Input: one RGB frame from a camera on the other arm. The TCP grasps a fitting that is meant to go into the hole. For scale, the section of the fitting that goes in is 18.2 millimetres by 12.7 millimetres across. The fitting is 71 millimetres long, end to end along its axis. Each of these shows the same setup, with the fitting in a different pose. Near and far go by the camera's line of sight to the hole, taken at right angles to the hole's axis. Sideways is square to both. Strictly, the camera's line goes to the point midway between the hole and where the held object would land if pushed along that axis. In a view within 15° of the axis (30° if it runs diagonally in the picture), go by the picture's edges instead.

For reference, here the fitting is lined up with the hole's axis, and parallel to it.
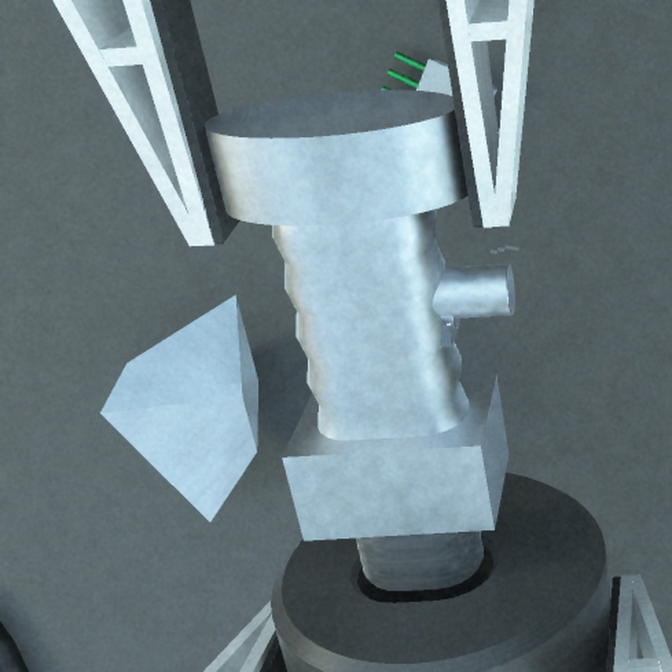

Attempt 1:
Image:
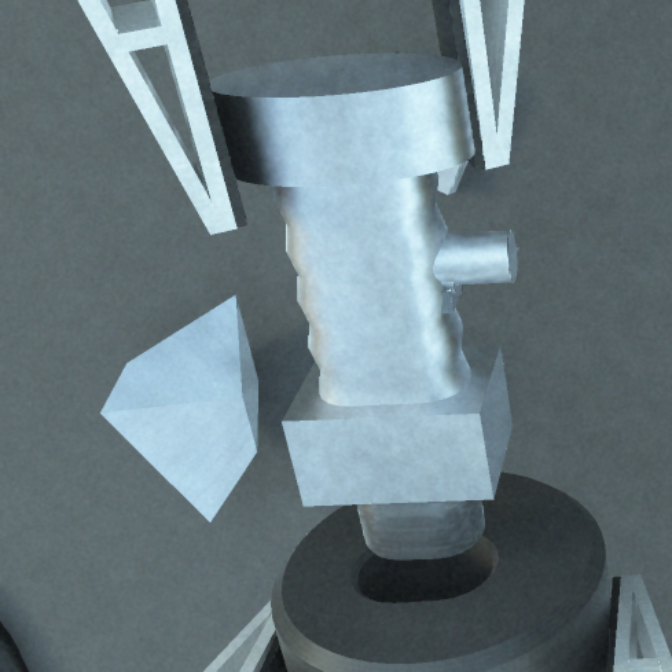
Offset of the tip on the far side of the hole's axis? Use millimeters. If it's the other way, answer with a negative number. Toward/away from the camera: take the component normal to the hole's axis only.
1
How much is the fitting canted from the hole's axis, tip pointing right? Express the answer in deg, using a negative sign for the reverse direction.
0.0
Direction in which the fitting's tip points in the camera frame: [0.07, 0.87, 0.49]

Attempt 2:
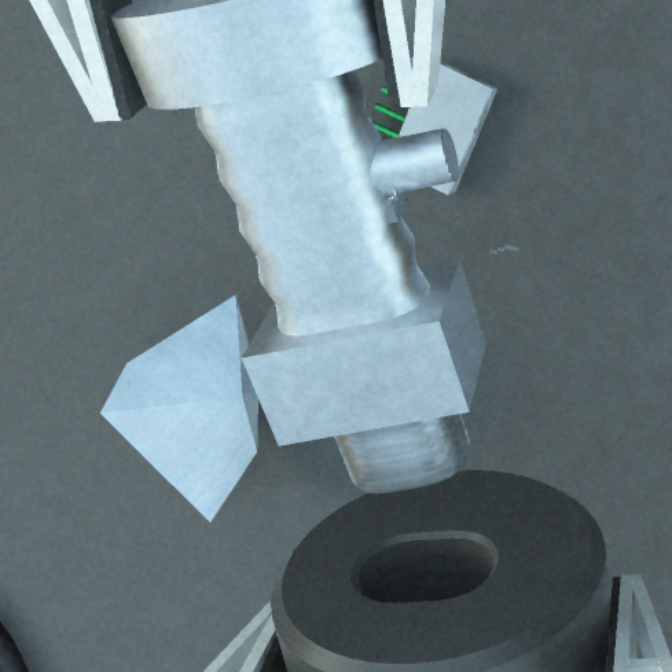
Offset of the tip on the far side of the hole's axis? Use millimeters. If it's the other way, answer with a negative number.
2
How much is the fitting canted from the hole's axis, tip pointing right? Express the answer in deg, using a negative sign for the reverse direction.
7.4
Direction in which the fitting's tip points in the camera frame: [0.20, 0.85, 0.49]

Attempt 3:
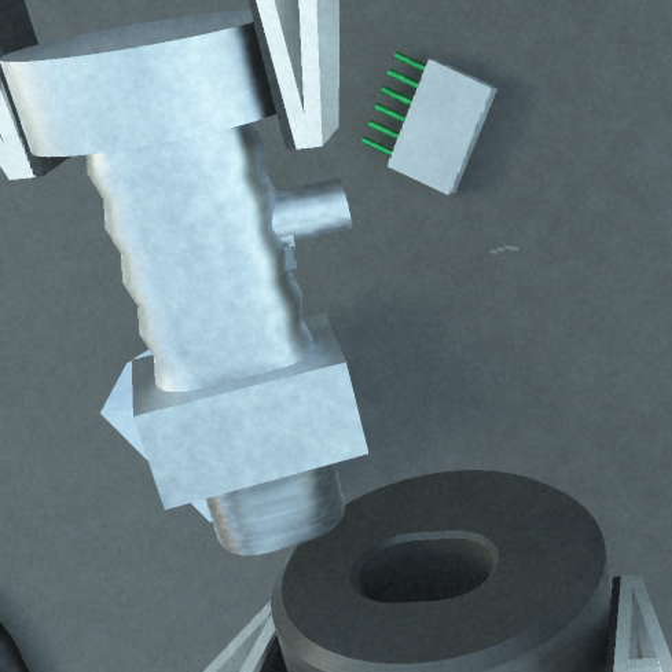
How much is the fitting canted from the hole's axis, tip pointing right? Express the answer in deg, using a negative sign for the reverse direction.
1.2
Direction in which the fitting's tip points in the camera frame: [0.11, 0.89, 0.45]

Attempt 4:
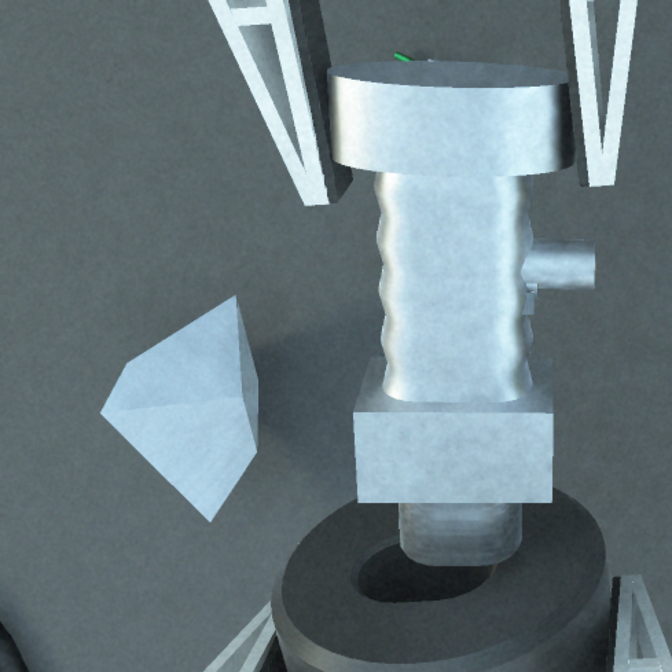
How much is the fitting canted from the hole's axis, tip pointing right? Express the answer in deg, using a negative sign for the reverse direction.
-8.1
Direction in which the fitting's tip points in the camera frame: [-0.05, 0.91, 0.40]

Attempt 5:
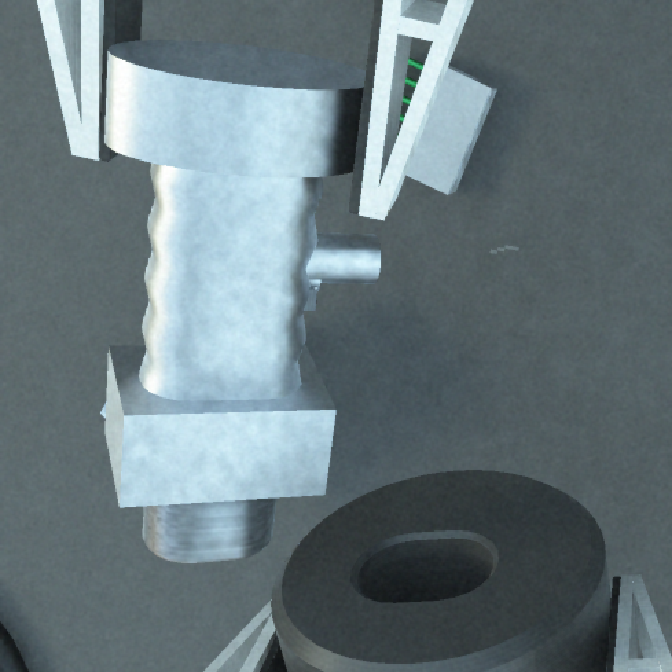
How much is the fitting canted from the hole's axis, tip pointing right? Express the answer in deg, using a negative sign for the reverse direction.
-17.0
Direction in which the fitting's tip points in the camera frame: [-0.22, 0.88, 0.43]

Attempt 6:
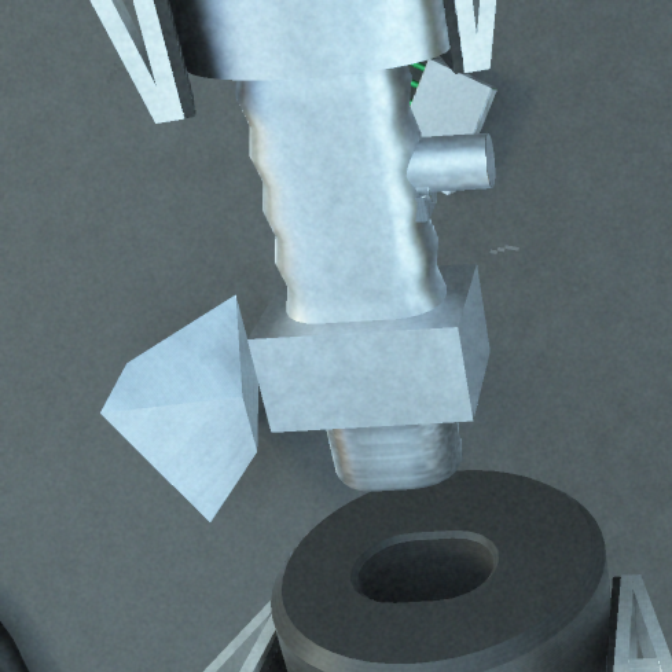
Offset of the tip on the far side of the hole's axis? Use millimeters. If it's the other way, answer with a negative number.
-1
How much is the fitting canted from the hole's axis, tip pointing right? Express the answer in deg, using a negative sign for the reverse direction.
-0.2
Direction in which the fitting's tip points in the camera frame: [0.06, 0.87, 0.49]

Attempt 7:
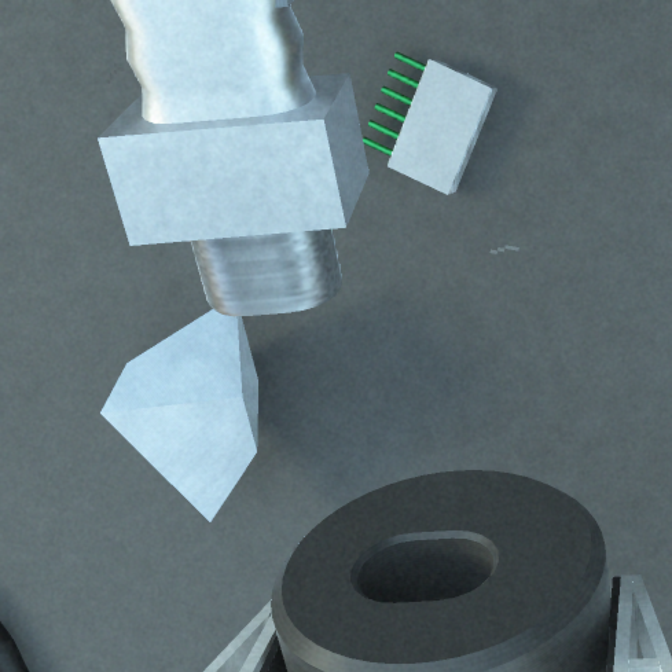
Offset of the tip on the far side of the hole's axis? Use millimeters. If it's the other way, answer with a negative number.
7
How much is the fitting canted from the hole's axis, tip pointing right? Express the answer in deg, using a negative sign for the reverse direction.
0.0
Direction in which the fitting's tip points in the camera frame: [0.07, 0.87, 0.49]
